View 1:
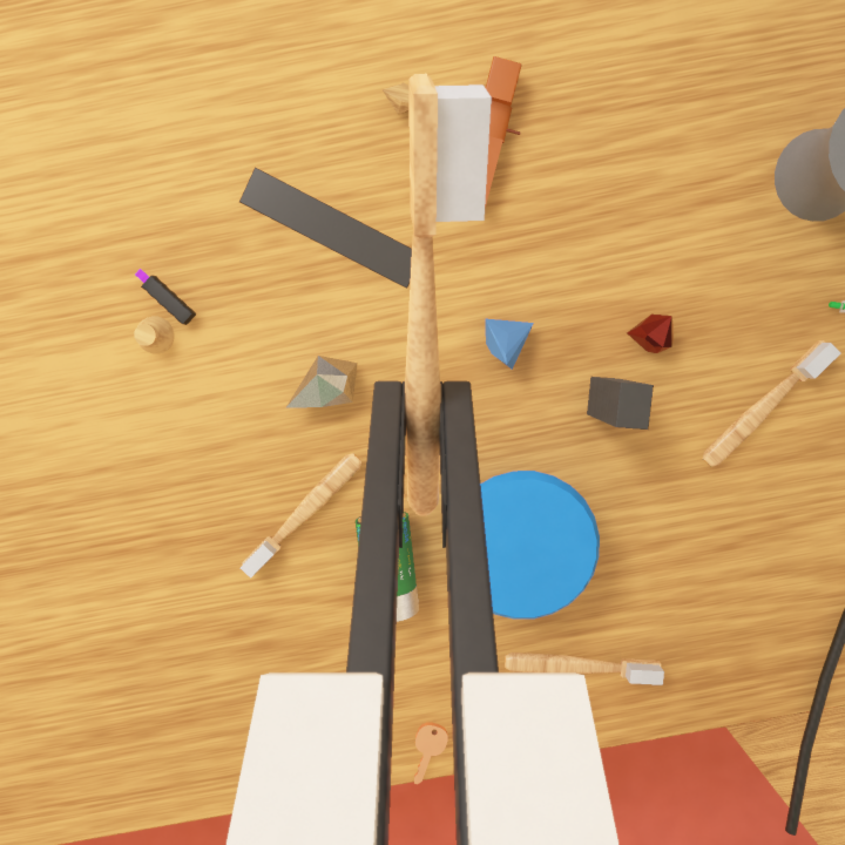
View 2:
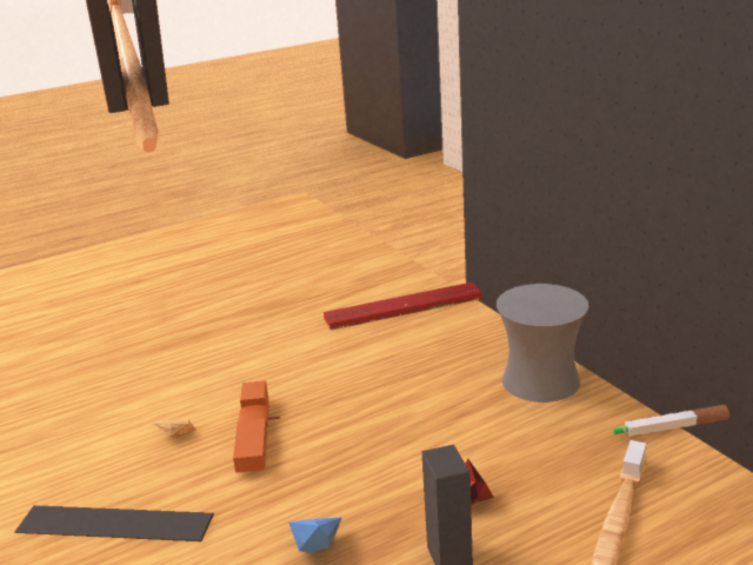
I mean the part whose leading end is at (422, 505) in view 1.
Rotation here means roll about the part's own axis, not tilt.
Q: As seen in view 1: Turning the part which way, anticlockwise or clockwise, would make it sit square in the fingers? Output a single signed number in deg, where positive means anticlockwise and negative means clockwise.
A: -5
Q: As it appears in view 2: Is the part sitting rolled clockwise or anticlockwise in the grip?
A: Clockwise
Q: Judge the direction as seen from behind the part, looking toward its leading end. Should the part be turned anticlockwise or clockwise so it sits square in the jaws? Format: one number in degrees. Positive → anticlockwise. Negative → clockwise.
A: -5
